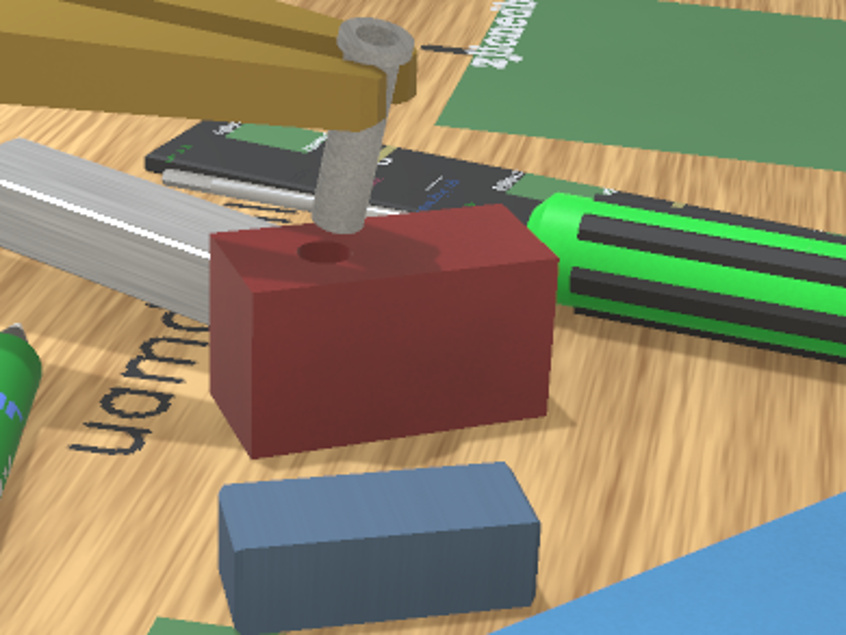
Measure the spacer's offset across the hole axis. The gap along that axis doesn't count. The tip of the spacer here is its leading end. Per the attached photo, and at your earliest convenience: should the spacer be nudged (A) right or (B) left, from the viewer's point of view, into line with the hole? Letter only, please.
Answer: B

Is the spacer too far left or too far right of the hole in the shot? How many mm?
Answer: Right, 1.8 mm

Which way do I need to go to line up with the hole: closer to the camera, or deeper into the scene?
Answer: Closer to the camera.

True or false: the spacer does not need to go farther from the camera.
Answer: True

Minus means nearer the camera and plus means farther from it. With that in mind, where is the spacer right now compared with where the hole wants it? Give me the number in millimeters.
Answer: +3.3 mm

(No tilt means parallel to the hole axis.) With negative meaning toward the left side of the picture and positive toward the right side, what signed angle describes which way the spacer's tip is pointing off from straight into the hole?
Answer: -9°

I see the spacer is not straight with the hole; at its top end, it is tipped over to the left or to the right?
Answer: It is tipped to the right.

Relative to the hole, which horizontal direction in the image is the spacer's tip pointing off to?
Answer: Left

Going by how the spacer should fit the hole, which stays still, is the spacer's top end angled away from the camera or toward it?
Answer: The top end is angled 9 degrees toward the camera.

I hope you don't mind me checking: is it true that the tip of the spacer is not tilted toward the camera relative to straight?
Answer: Yes

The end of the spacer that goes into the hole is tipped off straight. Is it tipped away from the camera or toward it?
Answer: away
